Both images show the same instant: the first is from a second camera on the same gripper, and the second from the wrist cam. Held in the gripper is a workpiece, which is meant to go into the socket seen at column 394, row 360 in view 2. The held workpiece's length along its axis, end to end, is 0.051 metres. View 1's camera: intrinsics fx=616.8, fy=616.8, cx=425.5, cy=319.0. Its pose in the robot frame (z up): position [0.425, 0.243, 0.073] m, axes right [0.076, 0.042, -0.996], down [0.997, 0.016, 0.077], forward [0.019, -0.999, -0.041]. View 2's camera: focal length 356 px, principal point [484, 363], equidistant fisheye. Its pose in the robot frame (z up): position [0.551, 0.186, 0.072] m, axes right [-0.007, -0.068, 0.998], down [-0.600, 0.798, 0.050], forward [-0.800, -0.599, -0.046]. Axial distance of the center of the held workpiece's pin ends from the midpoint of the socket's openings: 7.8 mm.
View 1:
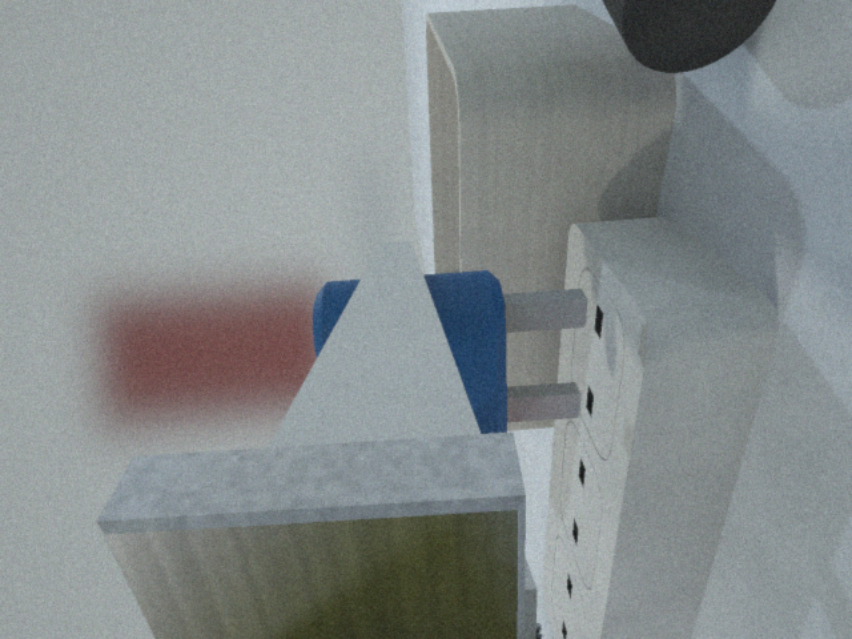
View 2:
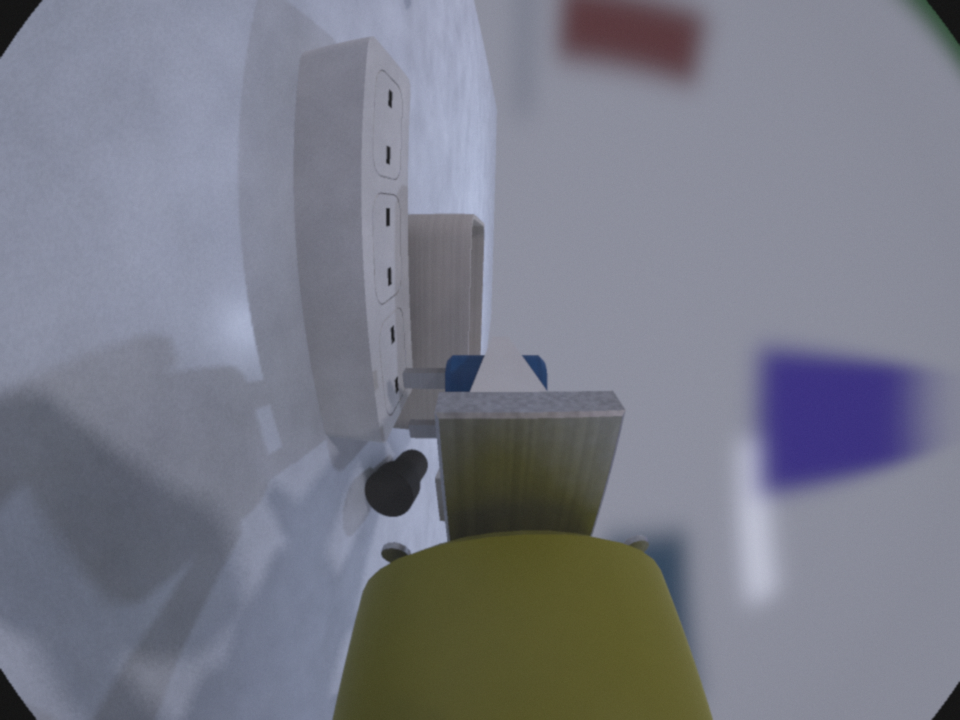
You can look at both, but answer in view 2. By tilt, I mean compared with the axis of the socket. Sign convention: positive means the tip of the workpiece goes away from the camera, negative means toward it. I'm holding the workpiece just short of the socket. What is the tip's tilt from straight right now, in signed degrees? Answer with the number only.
-2
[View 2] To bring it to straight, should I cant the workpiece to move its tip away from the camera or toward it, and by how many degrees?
Tip away from the camera, 2°
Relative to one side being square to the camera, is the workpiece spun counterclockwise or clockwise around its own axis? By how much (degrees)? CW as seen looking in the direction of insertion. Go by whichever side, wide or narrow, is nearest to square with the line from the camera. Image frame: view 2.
31° counterclockwise
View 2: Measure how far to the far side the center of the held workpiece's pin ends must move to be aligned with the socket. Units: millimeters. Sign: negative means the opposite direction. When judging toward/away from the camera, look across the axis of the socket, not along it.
+6.5
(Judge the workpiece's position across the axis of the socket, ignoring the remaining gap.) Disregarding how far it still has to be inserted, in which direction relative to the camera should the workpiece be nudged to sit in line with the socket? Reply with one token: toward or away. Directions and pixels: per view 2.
away
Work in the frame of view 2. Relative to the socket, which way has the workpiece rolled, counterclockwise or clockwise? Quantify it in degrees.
0°
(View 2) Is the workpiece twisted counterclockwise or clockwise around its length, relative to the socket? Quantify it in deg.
0°
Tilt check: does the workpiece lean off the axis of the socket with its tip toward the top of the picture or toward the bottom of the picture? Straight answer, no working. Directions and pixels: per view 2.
Down
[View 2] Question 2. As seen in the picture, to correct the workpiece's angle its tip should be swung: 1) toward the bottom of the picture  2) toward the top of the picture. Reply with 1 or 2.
2
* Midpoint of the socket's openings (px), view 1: [594, 363]
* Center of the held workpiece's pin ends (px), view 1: [581, 355]
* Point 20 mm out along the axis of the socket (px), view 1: [507, 370]
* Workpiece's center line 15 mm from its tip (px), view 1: [506, 360]
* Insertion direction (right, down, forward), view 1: [1.00, -0.08, 0.04]
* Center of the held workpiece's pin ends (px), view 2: [406, 404]
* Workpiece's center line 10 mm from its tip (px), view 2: [432, 404]
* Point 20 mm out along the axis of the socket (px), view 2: [443, 363]
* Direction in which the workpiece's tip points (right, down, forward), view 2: [-1.00, 0.00, 0.00]
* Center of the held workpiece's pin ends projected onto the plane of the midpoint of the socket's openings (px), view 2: [387, 403]
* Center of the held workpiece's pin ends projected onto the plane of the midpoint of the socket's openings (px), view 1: [620, 352]
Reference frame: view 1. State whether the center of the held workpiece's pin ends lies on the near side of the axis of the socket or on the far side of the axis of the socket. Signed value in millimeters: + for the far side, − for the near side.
-17.8
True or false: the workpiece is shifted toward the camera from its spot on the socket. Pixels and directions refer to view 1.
True
